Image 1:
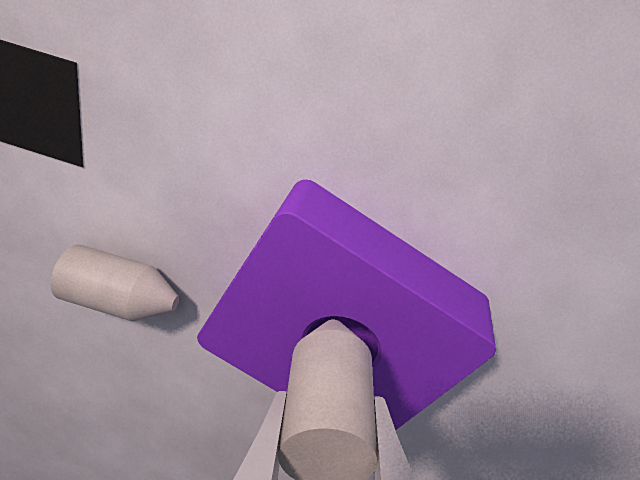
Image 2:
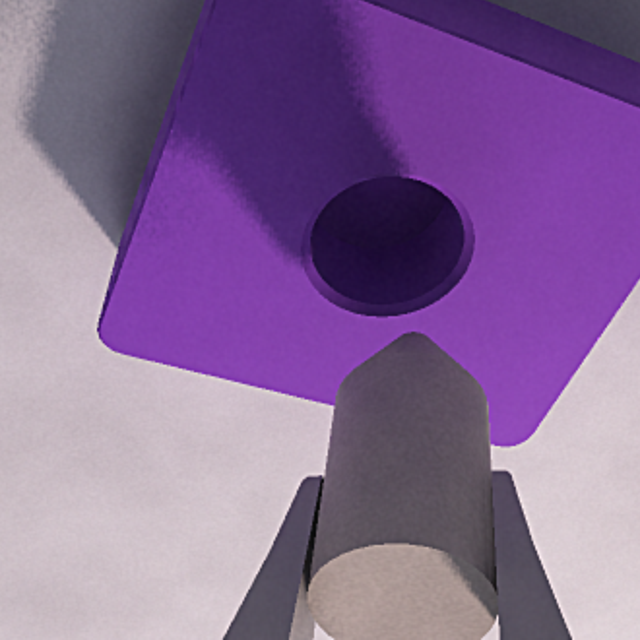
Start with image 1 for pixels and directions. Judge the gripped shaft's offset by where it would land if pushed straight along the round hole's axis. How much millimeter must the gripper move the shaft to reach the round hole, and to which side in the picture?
4.8 mm to the right
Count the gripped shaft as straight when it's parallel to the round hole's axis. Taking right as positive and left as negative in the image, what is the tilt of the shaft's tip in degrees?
-9°
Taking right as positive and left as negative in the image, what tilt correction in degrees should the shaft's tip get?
9°
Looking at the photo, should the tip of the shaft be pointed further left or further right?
It should be pointed further right.
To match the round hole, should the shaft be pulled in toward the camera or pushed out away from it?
Pushed out
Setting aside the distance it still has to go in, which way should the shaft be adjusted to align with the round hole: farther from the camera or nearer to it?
Farther
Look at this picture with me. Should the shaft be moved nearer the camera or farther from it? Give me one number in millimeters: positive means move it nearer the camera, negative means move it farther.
-17.3 mm
